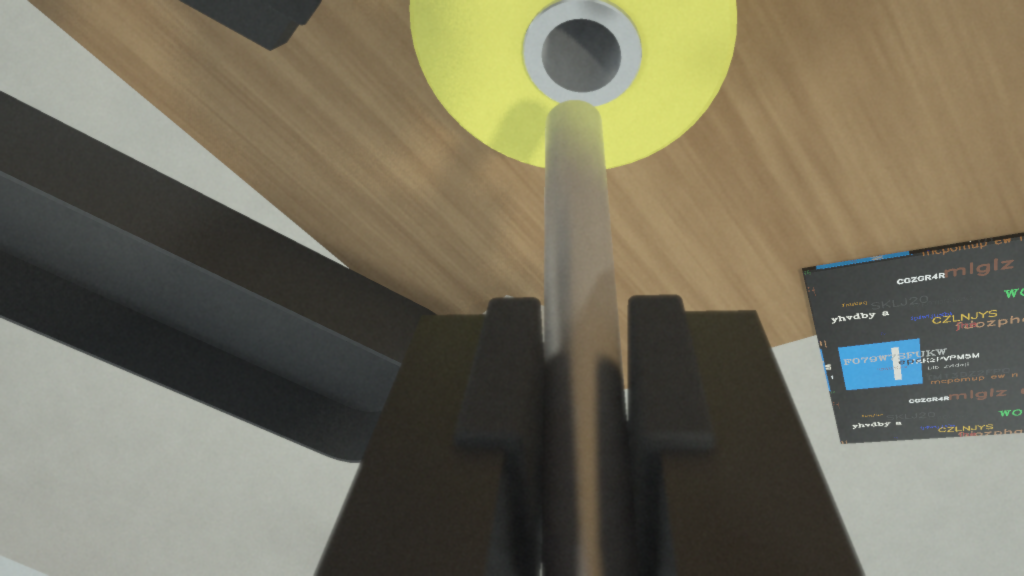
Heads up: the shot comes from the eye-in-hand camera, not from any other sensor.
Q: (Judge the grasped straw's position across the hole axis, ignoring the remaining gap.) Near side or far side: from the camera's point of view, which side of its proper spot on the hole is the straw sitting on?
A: Near side
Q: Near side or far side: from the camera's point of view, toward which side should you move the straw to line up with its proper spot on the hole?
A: Far side
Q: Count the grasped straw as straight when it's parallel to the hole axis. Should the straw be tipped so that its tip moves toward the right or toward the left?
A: Its tip should move toward the right.
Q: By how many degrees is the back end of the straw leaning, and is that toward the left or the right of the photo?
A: 8°, toward the right.
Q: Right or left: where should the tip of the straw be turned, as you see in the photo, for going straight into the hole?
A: right
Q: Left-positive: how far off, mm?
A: -1 mm
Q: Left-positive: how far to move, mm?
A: 1 mm
